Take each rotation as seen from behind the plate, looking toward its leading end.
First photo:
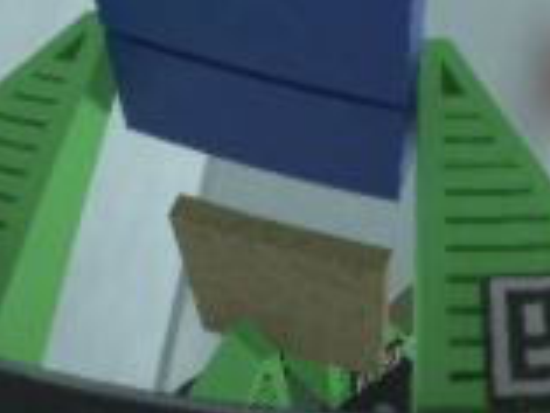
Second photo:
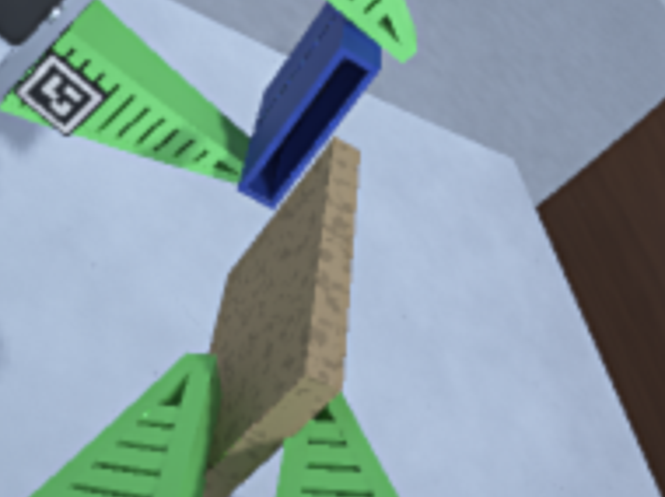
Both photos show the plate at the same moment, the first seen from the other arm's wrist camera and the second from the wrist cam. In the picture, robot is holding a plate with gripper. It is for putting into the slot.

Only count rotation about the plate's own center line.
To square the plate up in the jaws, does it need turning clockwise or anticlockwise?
Anticlockwise

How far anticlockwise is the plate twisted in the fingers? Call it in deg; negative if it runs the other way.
-31
